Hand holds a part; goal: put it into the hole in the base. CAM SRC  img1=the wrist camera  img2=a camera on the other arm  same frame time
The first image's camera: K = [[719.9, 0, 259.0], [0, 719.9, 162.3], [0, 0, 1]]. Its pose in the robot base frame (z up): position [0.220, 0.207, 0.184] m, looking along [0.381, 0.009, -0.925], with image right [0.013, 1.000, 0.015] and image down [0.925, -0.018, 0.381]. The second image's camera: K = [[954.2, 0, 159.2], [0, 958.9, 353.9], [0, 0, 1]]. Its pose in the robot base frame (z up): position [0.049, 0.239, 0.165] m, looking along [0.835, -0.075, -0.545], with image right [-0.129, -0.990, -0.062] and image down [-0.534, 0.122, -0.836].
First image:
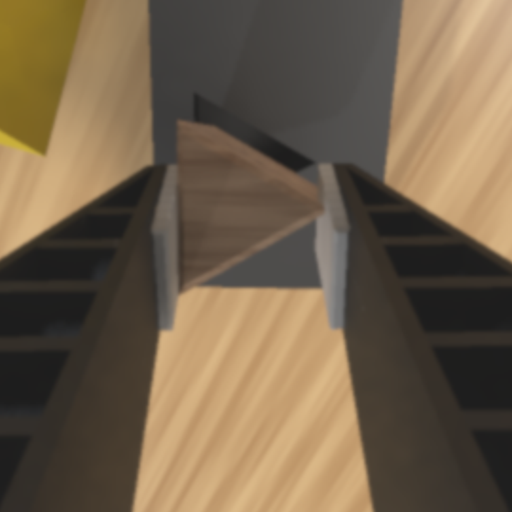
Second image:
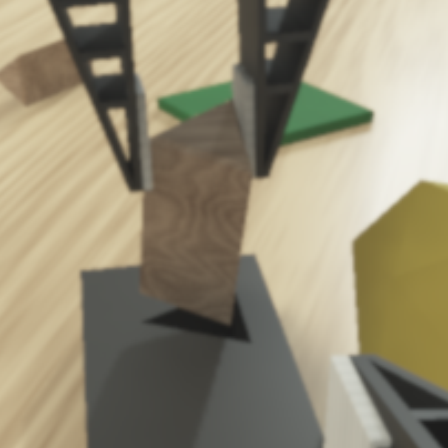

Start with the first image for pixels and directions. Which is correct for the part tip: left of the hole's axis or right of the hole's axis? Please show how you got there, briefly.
Tip at (248, 185), hole at (235, 161)
Gap along the axis ≈ 6.3 mm
Pushed straight in, it lands at (248, 175)
Its miss has a component of 13.9 px right
Scale that way ≈ 4.09 px/mm
Offset = 13.9 / 4.09 = 3.4 mm
Answer: right

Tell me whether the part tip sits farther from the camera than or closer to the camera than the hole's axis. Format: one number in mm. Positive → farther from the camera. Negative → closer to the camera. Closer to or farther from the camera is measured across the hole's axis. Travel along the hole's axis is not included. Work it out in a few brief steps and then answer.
The first image: tip at (248, 185), hole at (235, 161)
The second image: tip at (194, 291), hole at (208, 315)
Let g be the gap along the axis, d the offset away from the first image's camera, and s the offset to the right in the first image
s ≈ 3.4 mm
In the first image it looks 5.7 mm out along the axis: 0.38 g + 0.93 d - 0.02 s = 5.7
In the second image it looks 7.1 mm out along the axis: 0.86 g + 0.51 d - 0.06 s = 7.1
Solving: g = 6.4 mm, d = 3.6 mm
Answer: +3.6

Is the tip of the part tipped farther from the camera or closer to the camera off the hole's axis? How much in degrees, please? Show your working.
Tip at (248, 185)
50 mm back along its center line: (232, 205)
If it were straight, that would be at (249, 304)
The difference has a component of 89.3 px closer to the camera
At about 5.13 px/mm, that's 89.3 / 5.13 = 17.4 mm
Its back end leans asin(17.4 / 50) = 20° that way, so its tip points farther from the camera
Answer: 20° farther

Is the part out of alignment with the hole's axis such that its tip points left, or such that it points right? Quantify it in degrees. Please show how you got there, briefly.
Tip at (248, 185)
50 mm back along its center line: (232, 205)
If it were straight, that would be at (249, 304)
The difference has a component of 19.2 px left
At about 5.86 px/mm, that's 19.2 / 5.86 = 3.3 mm
Its back end leans asin(3.3 / 50) = 4° that way, so its tip points right
Answer: 4° right
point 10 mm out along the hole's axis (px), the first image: (234, 177)
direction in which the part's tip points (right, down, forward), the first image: [0.04, -0.03, 1.00]
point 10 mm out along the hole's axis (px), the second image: (207, 285)
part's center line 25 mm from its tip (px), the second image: (200, 231)
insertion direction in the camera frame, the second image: [0.06, 0.84, 0.54]
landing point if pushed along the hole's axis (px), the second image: (195, 310)

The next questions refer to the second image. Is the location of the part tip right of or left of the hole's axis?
left
